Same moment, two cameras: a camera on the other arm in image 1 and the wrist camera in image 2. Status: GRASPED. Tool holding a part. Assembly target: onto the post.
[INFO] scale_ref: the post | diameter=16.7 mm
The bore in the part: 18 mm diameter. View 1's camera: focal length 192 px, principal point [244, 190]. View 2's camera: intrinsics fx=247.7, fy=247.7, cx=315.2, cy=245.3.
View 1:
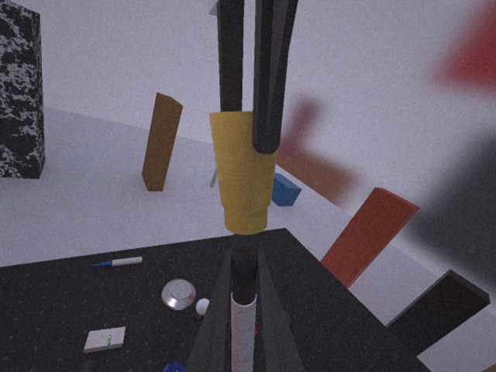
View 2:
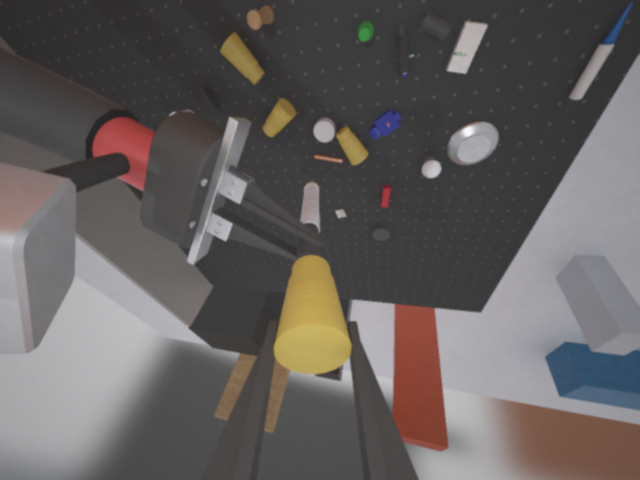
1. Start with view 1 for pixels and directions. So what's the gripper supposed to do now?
Shift the part 3 mm toward the viewer. Then push it straight on.
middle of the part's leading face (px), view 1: [245, 223]
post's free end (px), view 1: [245, 238]
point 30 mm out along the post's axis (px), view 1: [246, 192]
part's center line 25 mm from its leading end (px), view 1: [245, 184]
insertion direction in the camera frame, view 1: [-0.02, 0.94, 0.35]
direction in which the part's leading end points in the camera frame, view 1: [0.00, 0.94, 0.33]
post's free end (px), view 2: [307, 261]
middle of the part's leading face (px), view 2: [311, 270]
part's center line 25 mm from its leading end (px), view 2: [311, 295]
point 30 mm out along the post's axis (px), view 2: [305, 290]
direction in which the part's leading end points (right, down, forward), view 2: [-0.03, -0.52, 0.85]
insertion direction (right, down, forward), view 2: [0.01, -0.53, 0.85]
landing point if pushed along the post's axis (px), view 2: [311, 263]
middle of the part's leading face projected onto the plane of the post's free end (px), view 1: [245, 235]
